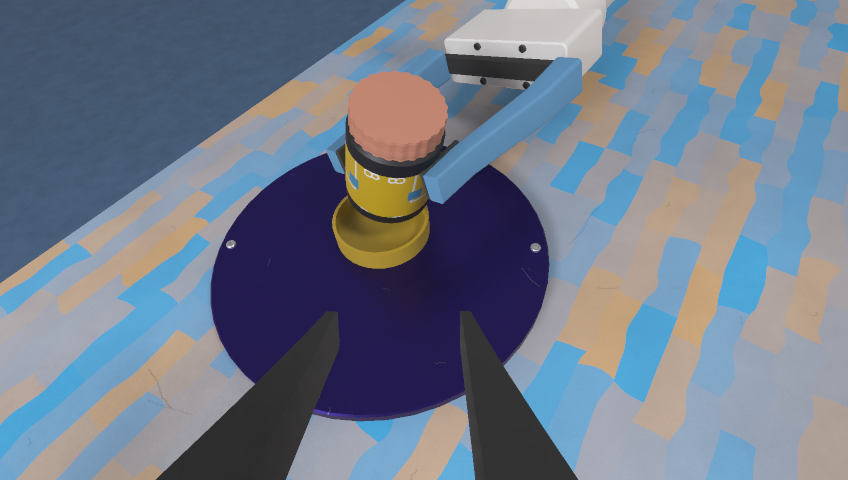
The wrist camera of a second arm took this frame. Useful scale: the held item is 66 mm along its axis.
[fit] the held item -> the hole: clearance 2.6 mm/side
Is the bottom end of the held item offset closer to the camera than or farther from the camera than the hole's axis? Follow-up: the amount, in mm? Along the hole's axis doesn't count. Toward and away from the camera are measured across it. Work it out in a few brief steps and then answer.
Bottom at (388, 189), hole at (380, 216)
Gap along the axis ≈ 14.0 mm
Pushed straight in, it lands at (391, 205)
Its miss has a component of 8.4 px farther from the camera
Scale that way ≈ 1.21 px/mm
Offset = 8.4 / 1.21 = 6.9 mm
Answer: 6.9 mm farther
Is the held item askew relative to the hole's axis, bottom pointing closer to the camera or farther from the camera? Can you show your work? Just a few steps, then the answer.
If it were straight, the held item would be seen about 46° from end-on
It's seen about 36° from end-on
Its back end leans 46 - 36 = 10° closer to the camera, so its bottom points farther from the camera
Answer: Farther
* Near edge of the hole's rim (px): (386, 251)
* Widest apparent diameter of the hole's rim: 90 px
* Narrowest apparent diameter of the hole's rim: 66 px
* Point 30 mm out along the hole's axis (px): (372, 180)
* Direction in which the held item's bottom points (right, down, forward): [-0.15, 0.49, 0.86]
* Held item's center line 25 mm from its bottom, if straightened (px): (382, 157)
